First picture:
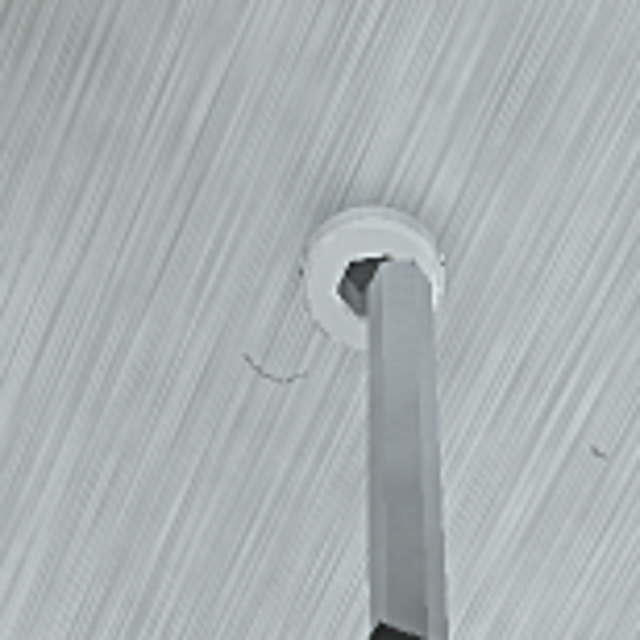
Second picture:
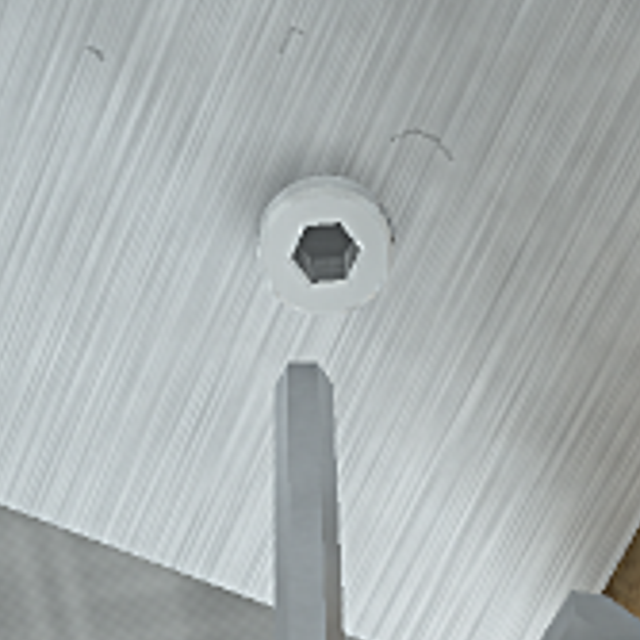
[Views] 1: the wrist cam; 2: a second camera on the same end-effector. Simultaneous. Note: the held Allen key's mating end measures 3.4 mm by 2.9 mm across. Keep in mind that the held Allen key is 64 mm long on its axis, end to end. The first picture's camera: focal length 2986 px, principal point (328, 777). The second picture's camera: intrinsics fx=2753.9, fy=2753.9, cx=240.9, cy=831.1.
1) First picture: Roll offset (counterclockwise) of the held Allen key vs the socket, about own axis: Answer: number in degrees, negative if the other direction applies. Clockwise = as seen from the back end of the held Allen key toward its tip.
-3
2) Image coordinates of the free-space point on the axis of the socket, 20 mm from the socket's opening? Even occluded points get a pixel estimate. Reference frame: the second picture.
(332, 398)
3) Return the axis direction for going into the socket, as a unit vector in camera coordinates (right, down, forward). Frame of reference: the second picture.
[0.01, -0.55, 0.83]
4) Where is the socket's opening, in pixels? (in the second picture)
(325, 255)
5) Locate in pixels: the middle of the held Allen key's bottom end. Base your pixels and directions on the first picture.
(399, 284)
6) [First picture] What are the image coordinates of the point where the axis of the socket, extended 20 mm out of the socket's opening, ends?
(373, 455)
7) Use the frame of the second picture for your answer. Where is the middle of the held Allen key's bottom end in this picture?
(303, 384)
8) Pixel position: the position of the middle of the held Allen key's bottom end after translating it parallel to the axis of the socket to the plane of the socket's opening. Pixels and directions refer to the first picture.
(397, 217)
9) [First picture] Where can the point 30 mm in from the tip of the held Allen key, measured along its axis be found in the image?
(407, 567)
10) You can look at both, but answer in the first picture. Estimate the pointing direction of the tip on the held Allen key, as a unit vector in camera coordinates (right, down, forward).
[0.01, -0.55, 0.83]
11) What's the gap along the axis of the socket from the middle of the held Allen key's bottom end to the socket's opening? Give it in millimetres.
8.8 mm
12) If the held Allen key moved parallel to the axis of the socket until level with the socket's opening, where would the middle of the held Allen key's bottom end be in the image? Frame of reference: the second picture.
(301, 322)
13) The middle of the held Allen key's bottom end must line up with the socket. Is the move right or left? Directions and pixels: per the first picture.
Left
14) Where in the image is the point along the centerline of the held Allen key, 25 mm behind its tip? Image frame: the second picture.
(308, 596)
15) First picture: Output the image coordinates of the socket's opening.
(372, 289)
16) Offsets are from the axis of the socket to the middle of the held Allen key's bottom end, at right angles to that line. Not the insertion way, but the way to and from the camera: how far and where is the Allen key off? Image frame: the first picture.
4.2 mm too close to the camera
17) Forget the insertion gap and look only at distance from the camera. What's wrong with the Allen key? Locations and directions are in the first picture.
Too close to the camera.
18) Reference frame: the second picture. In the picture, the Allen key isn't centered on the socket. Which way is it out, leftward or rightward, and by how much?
Leftward, 1.6 mm
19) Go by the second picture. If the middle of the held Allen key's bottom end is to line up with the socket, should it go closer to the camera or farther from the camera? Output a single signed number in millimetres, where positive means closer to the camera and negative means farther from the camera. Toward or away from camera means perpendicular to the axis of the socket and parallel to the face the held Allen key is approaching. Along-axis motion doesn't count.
4.2
